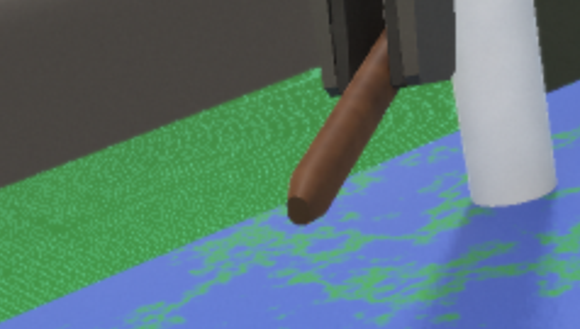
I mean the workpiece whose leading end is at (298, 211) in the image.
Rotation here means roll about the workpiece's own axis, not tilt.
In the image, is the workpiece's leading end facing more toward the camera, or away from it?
toward

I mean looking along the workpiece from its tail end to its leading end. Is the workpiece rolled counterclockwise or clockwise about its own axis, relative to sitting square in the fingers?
counterclockwise
